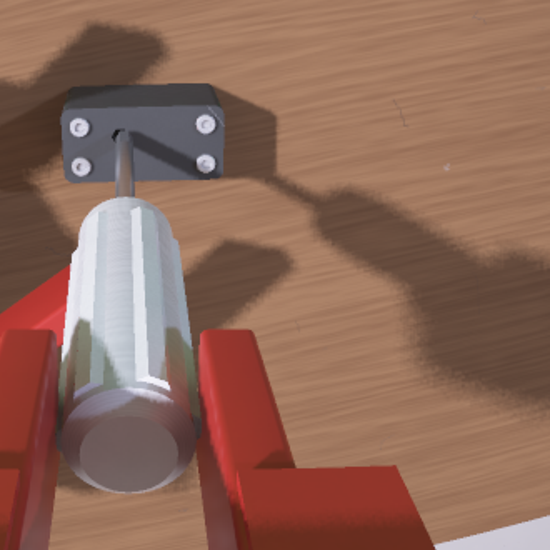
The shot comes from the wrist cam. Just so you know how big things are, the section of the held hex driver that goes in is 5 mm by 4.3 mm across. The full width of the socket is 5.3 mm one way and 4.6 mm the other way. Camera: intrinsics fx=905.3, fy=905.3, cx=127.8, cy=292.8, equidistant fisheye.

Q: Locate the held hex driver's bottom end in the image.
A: (124, 137)
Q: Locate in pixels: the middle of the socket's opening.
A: (120, 136)
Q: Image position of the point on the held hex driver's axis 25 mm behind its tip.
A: (124, 167)
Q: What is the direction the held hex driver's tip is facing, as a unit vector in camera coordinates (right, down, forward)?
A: [-0.01, -0.48, 0.88]
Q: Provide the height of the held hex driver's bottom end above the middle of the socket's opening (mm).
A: 3.6
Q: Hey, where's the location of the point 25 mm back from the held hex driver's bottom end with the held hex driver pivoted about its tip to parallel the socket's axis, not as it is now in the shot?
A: (124, 163)
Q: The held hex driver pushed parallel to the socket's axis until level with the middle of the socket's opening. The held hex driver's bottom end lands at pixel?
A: (124, 134)
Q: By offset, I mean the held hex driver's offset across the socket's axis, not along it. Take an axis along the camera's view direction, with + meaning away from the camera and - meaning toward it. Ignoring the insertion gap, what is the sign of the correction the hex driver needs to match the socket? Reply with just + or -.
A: +
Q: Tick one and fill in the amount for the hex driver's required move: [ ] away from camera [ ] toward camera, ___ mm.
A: Away from camera, 0.8 mm
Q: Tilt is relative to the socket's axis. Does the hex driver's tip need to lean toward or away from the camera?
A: It needs to lean away from the camera.
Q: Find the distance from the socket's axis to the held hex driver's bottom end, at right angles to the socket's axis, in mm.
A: 1.5
